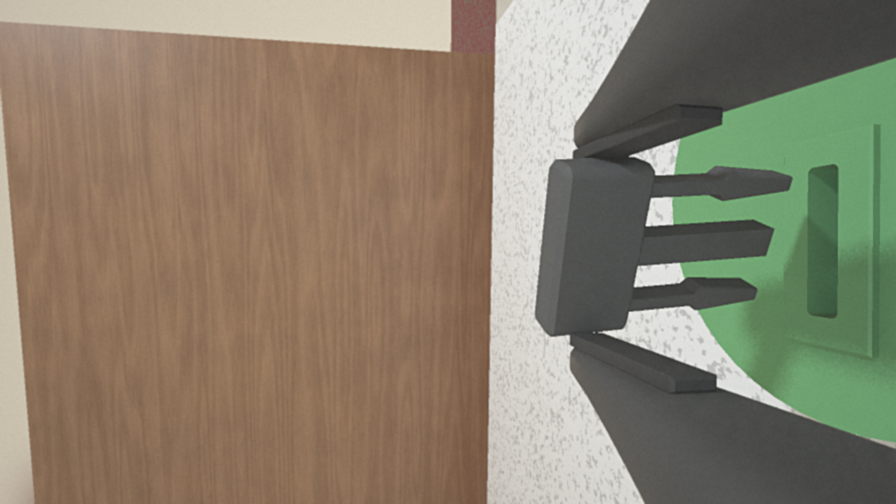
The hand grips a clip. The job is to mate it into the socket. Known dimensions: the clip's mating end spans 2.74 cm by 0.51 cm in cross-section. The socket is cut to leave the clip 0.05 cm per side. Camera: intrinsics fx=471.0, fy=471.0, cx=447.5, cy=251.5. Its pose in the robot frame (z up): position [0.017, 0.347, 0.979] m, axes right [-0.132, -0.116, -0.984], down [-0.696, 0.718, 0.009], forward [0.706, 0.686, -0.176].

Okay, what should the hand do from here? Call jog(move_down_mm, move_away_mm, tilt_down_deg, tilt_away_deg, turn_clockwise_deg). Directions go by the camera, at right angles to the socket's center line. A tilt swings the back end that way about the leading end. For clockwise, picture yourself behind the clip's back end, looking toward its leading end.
jog(0.9, -2.6, -3, 0, -23)
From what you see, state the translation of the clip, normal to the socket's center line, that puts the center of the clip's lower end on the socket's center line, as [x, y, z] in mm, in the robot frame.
[-2.5, -1.1, 0.0]
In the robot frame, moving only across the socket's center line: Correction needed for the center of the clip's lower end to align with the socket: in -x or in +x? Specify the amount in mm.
-x, 2.5 mm
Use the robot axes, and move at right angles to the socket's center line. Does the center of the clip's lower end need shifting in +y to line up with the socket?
No
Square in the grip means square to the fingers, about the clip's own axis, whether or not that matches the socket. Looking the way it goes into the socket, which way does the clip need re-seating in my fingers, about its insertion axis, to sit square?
Counterclockwise
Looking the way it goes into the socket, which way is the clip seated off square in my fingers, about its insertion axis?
Clockwise
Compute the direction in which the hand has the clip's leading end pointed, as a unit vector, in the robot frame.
[0.04, -0.04, -1.00]
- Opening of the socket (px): (822, 241)
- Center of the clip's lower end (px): (762, 237)
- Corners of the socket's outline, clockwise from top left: (807, 168), (838, 163), (837, 319), (807, 314)
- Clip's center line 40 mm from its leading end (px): (562, 251)
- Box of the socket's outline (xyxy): [807, 163, 838, 319]
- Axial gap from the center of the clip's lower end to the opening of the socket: 10.5 mm
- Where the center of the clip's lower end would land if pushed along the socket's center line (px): (809, 237)
